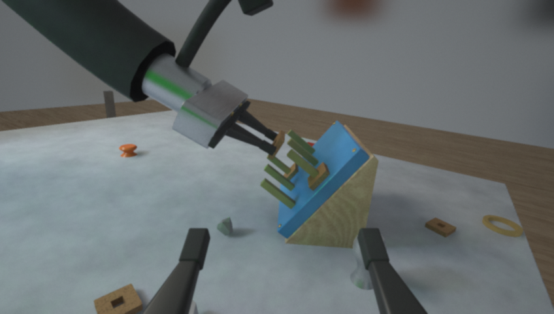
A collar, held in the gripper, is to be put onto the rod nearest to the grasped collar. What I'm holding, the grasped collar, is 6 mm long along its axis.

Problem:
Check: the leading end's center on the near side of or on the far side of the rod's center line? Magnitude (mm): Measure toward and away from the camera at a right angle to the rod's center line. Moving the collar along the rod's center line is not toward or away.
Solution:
Unclear from this view: somewhere between 7.0 mm to the far side and 28.0 mm to the far side. A closer look or another angle would help.
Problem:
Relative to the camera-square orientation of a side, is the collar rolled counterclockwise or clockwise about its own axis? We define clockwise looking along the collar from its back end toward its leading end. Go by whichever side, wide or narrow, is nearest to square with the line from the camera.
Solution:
clockwise
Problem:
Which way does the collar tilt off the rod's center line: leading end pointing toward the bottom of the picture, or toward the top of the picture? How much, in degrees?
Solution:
up, 11°
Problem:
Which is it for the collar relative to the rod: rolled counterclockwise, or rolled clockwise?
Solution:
clockwise
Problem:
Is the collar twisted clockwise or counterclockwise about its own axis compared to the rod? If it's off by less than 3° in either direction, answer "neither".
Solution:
clockwise
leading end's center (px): (279, 145)
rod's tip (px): (289, 152)
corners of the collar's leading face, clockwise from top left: (285, 131), (284, 141), (272, 160), (274, 149)
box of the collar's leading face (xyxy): [272, 131, 285, 160]
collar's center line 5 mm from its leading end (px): (275, 143)
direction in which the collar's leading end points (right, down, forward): [0.86, 0.47, 0.19]
